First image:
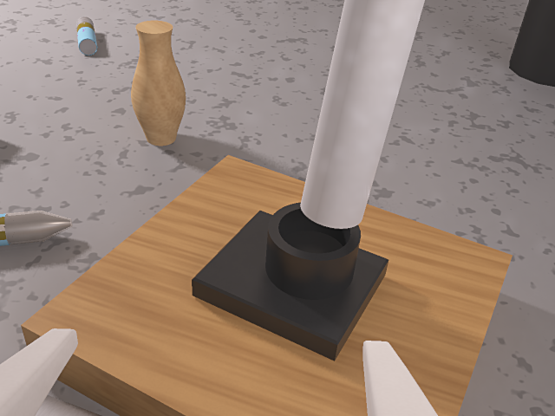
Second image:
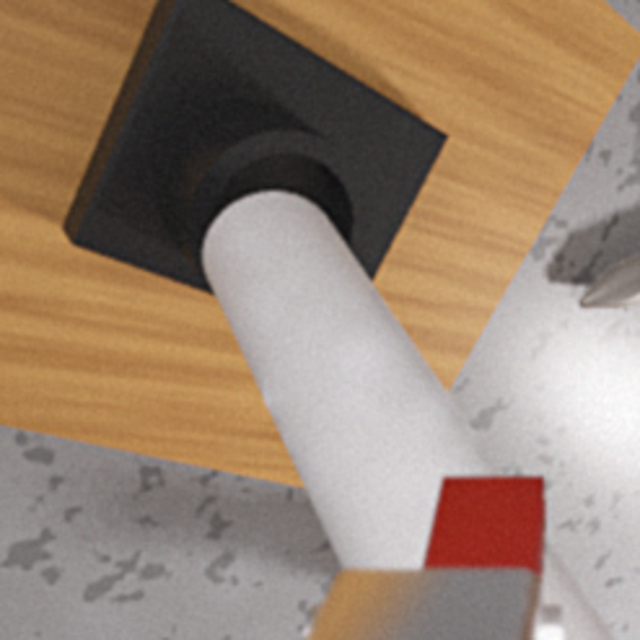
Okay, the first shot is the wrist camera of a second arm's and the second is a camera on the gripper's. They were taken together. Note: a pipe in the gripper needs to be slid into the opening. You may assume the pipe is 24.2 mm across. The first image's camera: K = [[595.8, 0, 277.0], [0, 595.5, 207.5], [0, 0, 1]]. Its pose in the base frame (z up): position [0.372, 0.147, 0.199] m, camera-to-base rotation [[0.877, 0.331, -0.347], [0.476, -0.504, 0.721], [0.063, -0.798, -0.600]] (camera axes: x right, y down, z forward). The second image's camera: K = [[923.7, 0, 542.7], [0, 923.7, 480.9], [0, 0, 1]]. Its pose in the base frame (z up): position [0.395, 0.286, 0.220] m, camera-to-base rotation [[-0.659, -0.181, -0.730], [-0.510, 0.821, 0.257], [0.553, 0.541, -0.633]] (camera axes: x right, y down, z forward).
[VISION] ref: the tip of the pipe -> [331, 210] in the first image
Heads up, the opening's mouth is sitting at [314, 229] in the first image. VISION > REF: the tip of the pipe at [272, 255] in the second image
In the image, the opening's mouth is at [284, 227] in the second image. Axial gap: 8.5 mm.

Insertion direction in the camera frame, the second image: [-0.55, -0.54, 0.63]
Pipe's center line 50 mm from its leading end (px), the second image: [363, 414]
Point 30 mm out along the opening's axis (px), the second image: [351, 292]

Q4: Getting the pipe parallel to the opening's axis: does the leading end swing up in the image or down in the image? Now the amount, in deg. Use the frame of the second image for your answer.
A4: Down, 3.8°

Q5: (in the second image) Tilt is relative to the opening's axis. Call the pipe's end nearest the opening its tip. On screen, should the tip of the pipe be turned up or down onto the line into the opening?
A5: down
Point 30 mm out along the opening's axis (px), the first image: [322, 164]
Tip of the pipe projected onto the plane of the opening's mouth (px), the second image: [255, 237]

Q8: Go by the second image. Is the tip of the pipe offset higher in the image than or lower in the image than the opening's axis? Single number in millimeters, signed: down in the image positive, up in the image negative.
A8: 0.5

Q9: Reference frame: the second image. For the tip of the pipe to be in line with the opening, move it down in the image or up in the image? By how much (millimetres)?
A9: Up, 0.5 mm
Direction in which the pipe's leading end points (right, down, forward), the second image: [-0.46, -0.63, 0.63]
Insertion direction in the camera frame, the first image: [-0.06, 0.80, 0.60]
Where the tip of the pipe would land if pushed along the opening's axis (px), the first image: [329, 227]
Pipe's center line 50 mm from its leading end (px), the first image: [362, 87]

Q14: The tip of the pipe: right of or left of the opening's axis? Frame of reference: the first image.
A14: Right

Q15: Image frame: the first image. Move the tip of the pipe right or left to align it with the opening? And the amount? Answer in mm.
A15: Left, 5.5 mm
